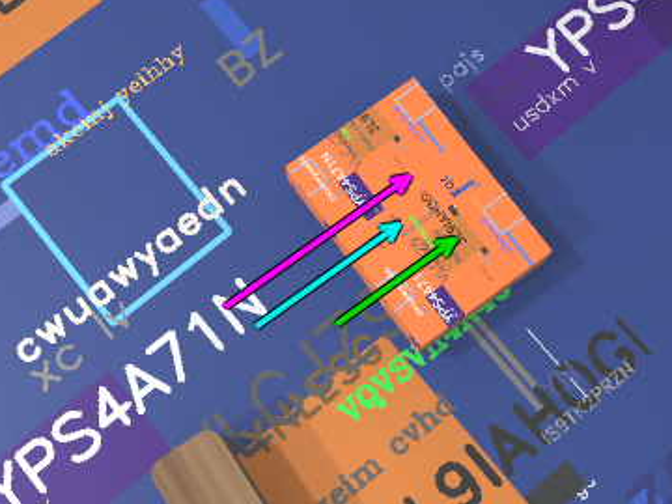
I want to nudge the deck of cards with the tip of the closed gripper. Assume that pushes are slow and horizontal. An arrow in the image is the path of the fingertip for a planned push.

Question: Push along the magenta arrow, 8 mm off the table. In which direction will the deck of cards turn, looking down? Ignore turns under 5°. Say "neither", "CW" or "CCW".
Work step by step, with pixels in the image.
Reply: The push goes from [226, 306] to [408, 177].
In the image, it goes mostly right.
The center of mass is at [416, 214].
The push's line passes above the center of mass.
Pushing right, above the center of mass, turns it clockwise.
Answer: CW
